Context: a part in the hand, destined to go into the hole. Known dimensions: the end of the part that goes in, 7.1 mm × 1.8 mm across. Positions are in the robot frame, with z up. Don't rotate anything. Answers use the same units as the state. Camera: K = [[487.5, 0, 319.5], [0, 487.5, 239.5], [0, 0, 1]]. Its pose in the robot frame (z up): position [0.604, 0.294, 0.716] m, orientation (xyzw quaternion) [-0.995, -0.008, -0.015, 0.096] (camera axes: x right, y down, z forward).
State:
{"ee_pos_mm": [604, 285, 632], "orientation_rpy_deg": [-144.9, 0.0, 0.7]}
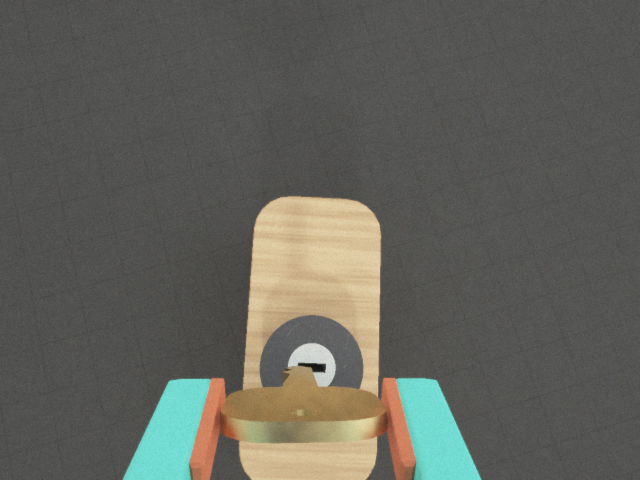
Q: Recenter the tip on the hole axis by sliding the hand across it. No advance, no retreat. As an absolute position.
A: [608, 285, 632]
